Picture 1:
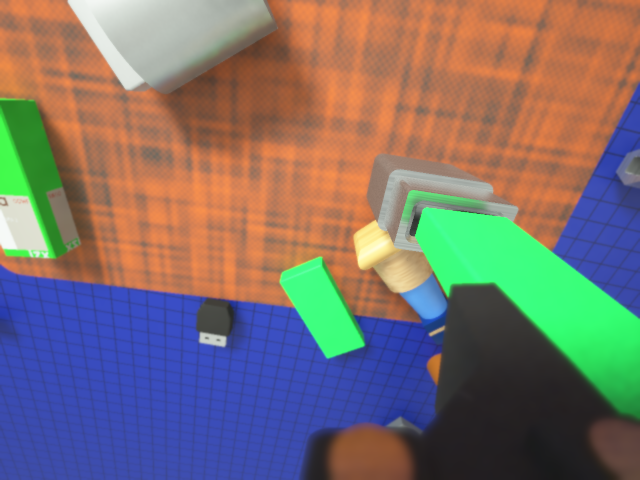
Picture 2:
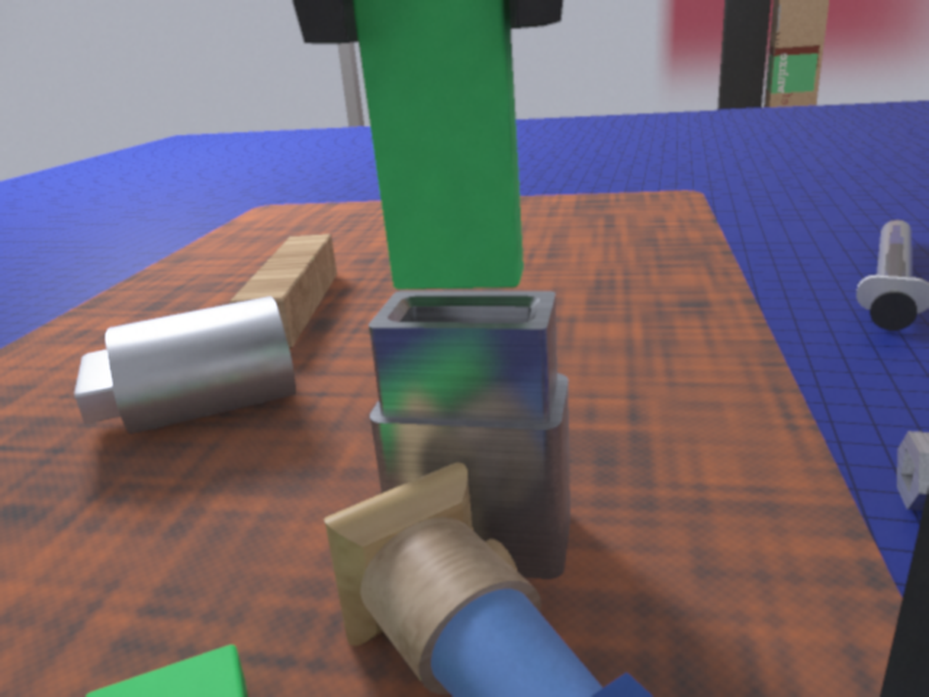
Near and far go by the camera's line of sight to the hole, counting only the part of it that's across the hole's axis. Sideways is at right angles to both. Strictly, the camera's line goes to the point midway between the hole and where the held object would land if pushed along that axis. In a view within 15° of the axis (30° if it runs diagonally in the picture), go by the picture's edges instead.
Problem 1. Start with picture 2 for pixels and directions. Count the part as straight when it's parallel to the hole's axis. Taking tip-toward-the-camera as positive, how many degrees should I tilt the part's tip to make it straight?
3 degrees

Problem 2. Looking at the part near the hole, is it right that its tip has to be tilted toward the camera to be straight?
Yes

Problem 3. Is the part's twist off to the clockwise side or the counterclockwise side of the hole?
counterclockwise

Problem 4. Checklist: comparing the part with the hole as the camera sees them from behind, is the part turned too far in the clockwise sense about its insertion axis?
No

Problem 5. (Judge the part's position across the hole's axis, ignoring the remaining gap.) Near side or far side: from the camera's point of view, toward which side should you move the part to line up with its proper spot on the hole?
Near side

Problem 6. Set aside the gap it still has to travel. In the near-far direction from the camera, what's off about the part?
It's too far from the camera.

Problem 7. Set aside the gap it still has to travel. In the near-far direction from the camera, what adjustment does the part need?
Move it nearer the camera.

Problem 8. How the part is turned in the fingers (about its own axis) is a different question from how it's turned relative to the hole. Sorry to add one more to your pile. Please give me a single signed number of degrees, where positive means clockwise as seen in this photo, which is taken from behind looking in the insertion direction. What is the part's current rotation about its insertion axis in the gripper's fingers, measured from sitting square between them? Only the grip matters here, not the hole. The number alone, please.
10

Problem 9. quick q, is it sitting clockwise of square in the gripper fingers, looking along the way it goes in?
yes

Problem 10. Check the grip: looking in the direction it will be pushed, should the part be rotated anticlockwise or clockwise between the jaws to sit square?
It should be rotated anticlockwise between the jaws.
